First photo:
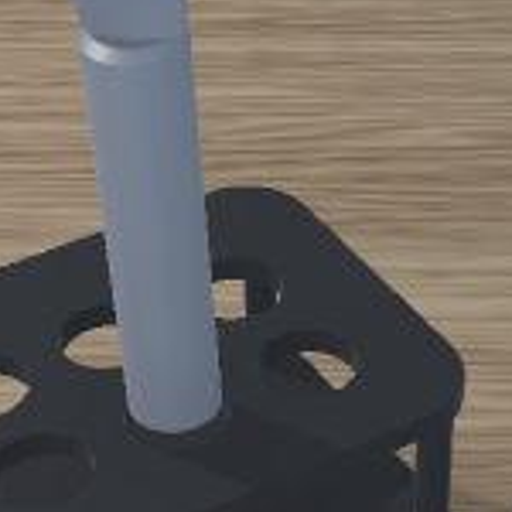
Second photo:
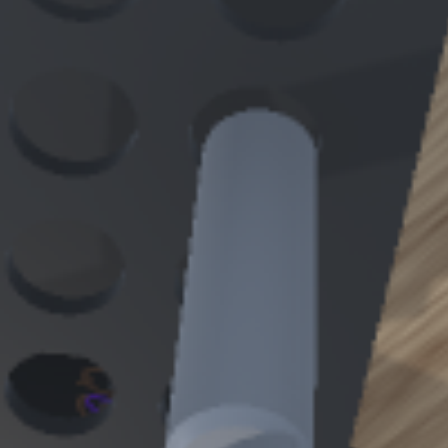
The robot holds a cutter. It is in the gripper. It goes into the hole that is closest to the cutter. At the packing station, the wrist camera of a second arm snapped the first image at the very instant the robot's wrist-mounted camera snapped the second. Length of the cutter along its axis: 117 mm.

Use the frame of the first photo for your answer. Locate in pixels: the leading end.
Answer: [176, 408]
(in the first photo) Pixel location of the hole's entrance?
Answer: [176, 415]
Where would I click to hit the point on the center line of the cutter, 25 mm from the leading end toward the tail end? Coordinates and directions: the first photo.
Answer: [157, 244]
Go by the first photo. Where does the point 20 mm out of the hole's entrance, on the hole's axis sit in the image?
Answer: [163, 288]
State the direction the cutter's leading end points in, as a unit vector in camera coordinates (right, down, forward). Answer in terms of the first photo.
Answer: [0.03, 0.66, 0.75]
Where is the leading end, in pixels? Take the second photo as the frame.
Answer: [259, 152]
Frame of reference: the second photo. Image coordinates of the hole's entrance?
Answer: [254, 142]
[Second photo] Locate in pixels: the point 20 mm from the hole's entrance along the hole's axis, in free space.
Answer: [248, 237]
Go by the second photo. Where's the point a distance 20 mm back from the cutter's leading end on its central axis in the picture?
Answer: [253, 251]
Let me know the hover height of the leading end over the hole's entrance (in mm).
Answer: 1.8 mm
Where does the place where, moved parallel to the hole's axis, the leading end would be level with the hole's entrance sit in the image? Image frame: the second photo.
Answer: [260, 145]
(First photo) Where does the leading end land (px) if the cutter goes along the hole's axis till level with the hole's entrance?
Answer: [177, 418]
